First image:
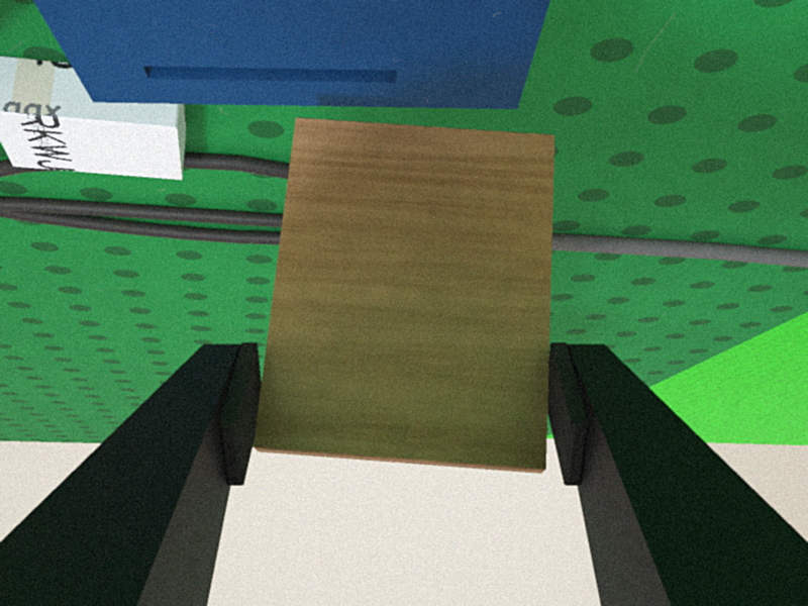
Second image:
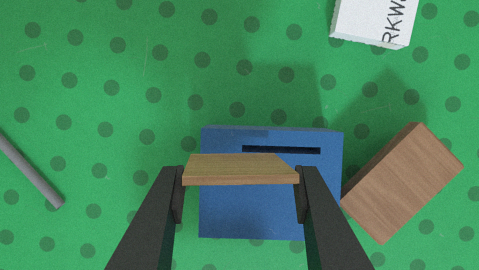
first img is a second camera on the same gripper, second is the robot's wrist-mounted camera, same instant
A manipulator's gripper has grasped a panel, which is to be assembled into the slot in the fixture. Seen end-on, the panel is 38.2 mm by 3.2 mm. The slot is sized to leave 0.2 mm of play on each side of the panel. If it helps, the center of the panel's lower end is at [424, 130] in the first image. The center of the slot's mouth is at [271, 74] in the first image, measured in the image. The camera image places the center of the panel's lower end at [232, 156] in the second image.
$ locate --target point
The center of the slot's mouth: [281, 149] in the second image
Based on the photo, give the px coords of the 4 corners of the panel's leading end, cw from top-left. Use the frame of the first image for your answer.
[295, 116], [554, 134], [551, 144], [298, 127]

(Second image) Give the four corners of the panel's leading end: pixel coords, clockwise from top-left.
[190, 153], [273, 152], [273, 159], [191, 160]

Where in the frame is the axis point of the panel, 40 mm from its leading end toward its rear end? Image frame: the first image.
[404, 393]

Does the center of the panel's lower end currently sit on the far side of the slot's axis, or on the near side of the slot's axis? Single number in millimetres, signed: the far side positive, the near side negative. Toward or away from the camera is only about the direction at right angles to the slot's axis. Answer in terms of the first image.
-4

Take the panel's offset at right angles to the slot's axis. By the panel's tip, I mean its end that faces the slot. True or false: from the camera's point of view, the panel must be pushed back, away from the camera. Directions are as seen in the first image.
True

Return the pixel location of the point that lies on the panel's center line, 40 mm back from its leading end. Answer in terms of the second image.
[239, 174]

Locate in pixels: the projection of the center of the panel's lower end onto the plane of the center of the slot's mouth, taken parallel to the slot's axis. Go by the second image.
[233, 153]

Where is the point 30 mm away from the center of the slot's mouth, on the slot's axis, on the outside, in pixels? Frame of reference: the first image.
[262, 256]

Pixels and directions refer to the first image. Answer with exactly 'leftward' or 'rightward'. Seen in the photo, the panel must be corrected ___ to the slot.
leftward

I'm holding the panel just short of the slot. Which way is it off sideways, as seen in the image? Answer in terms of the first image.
Right.

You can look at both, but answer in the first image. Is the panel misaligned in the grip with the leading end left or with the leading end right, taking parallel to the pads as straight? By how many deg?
Right, 4°

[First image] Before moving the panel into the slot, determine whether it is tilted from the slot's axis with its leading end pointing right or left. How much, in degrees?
Right, 4°

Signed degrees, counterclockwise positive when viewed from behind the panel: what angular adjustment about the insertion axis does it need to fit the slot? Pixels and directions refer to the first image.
-2

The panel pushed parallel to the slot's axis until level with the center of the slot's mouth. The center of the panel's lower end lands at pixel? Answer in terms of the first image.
[424, 67]

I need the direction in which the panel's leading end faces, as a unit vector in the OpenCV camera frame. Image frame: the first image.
[0.08, -0.95, 0.32]

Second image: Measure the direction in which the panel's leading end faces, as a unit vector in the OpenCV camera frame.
[-0.08, -0.09, 0.99]

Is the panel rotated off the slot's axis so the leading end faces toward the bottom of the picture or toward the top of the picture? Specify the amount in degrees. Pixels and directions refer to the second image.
Up, 1°
